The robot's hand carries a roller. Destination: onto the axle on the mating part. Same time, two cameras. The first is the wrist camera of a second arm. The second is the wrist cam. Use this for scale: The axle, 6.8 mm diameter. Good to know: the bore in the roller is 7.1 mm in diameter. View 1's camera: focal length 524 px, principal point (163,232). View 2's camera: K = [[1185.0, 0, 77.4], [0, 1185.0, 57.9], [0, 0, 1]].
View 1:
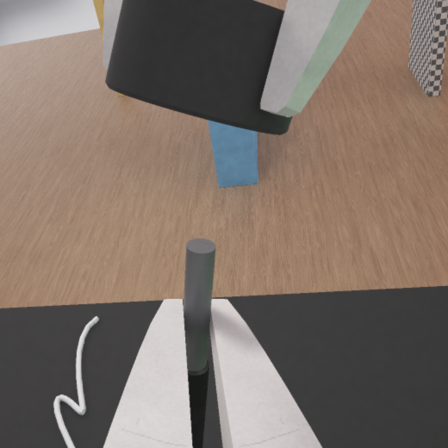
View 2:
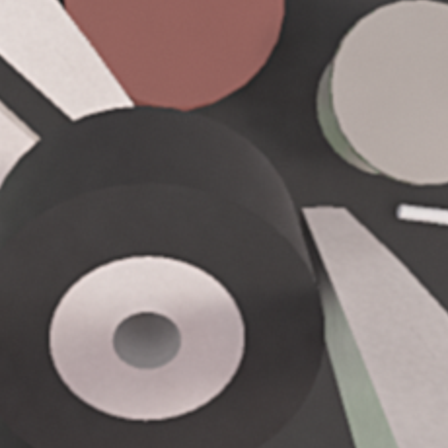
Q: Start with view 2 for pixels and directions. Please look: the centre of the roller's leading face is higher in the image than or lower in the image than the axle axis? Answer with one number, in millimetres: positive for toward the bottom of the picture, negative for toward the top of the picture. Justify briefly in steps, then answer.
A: Leading end at (141,243), axle at (124,214)
Gap along the axis ≈ 31.8 mm
Pushed straight on, it lands at (130,192)
Its miss has a component of 21.8 px toward the top of the picture
Scale that way ≈ 6.85 px/mm
Offset = 21.8 / 6.85 = 3.2 mm
=> -3.2
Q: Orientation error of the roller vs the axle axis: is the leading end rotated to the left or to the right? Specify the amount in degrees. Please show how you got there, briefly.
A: Leading end at (141,243)
10 mm back along its center line: (144,291)
If it were straight, that would be at (145,265)
The difference has a component of 1.3 px to the left
At about 9.15 px/mm, that's 1.3 / 9.15 = 0.1 mm
Its tail end leans asin(0.1 / 10) = 1° that way, so its leading end points to the right
=> right, 1°
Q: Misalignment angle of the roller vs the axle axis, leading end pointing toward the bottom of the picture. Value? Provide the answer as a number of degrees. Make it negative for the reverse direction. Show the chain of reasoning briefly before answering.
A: Leading end at (141,243)
10 mm back along its center line: (144,291)
If it were straight, that would be at (145,265)
The difference has a component of 27.3 px toward the bottom of the picture
At about 8.99 px/mm, that's 27.3 / 8.99 = 3.0 mm
Its tail end leans asin(3.0 / 10) = 17° that way, so its leading end points toward the top of the picture
=> -17
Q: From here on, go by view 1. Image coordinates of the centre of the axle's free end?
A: (201,245)
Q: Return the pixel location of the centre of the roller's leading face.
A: (195,109)
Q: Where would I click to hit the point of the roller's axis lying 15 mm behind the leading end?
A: (217,30)
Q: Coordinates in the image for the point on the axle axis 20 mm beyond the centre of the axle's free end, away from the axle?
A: (206,163)
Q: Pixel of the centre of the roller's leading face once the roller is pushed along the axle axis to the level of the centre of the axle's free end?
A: (188,249)
